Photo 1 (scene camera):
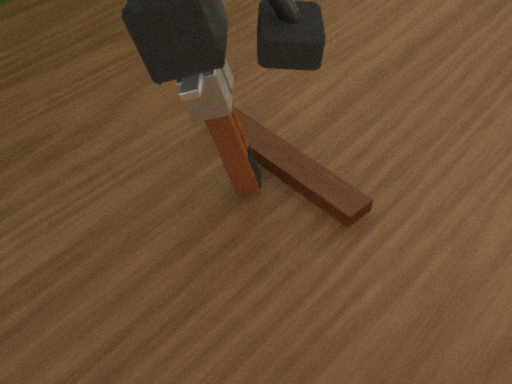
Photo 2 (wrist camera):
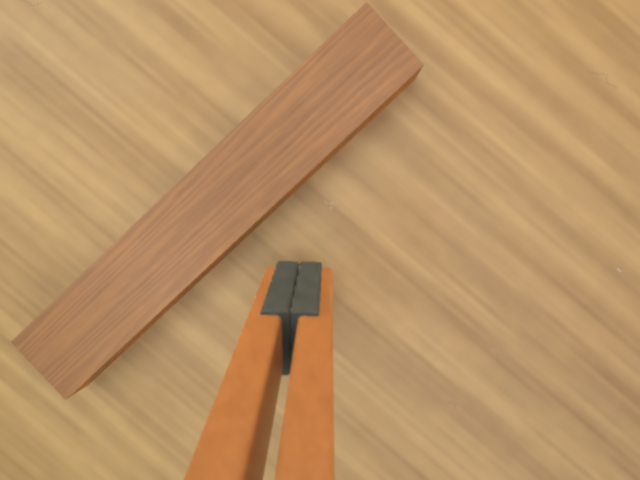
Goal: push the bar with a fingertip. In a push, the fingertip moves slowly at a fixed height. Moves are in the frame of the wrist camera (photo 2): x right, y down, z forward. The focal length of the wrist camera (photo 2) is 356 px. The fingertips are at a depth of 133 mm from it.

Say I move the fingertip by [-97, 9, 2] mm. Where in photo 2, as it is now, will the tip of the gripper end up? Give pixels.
[45, 310]

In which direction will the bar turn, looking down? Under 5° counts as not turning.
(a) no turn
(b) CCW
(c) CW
c
